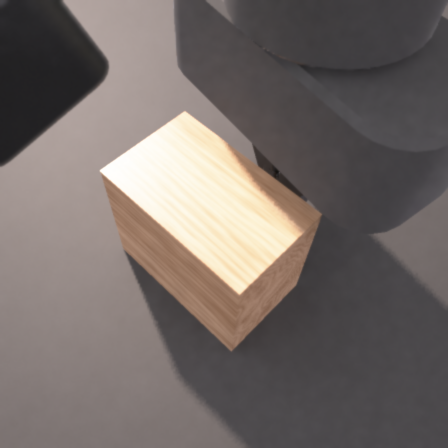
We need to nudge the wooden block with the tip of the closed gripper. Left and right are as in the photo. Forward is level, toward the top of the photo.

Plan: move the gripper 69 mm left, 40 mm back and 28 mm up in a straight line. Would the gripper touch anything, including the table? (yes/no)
yes
